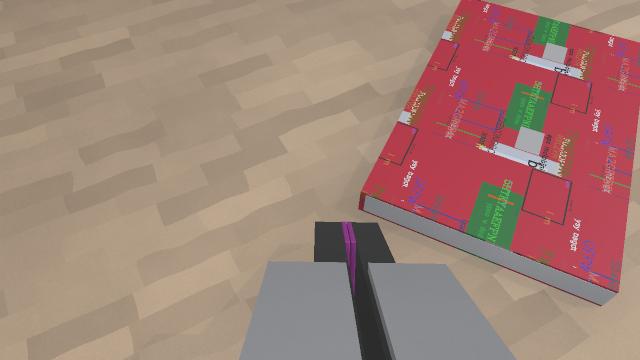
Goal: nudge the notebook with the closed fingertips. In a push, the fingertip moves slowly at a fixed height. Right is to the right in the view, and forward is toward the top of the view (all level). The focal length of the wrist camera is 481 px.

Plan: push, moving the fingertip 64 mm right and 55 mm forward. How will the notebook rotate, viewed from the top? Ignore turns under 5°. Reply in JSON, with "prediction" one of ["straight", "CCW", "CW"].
{"prediction": "straight"}

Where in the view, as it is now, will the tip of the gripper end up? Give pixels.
[495, 131]

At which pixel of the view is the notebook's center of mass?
[517, 118]

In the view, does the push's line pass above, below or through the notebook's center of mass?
Through it

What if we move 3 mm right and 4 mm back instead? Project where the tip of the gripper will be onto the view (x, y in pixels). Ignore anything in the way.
[355, 260]
